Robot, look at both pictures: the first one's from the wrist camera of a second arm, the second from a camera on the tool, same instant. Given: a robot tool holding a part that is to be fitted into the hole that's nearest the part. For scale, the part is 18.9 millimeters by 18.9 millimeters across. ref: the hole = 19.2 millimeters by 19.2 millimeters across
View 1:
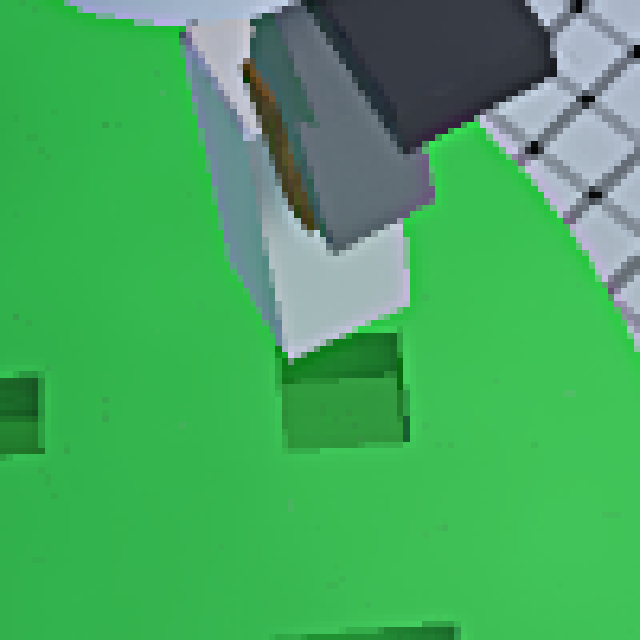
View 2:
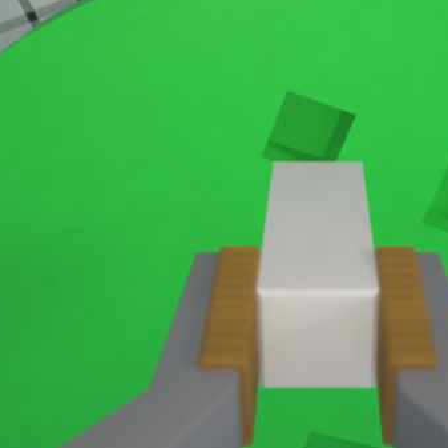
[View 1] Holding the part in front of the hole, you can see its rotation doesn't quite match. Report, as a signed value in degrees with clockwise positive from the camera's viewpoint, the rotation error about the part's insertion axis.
-22 degrees
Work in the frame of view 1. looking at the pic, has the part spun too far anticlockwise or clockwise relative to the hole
anticlockwise
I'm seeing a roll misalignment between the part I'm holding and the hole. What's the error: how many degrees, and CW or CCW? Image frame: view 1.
22° CCW
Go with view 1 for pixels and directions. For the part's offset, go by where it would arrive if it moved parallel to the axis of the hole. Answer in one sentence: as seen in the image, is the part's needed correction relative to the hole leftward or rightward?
Its needed correction is rightward.
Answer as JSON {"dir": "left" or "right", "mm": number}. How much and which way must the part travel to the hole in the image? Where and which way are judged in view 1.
{"dir": "right", "mm": 3}
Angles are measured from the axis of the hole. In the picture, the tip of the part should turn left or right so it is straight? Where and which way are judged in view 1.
left
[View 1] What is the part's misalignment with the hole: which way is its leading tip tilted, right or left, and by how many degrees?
Right, 5 degrees
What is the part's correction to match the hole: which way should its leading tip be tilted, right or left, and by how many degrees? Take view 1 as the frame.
Left, 5 degrees
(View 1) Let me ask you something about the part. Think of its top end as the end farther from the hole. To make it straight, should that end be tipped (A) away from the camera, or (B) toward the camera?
B
